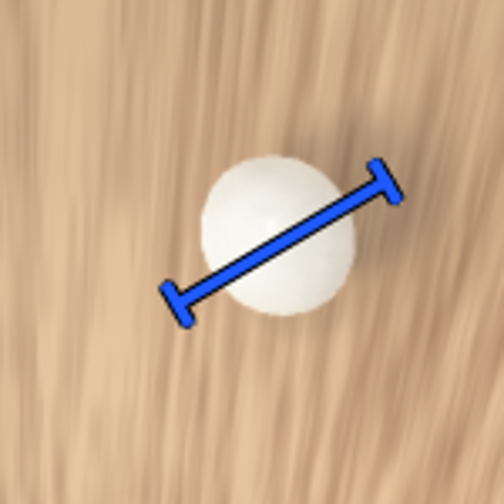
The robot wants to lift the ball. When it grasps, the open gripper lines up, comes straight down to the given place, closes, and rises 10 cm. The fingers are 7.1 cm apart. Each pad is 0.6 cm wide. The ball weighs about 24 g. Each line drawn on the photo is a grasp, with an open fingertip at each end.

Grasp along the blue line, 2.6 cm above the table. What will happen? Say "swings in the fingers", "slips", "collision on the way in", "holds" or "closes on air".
holds
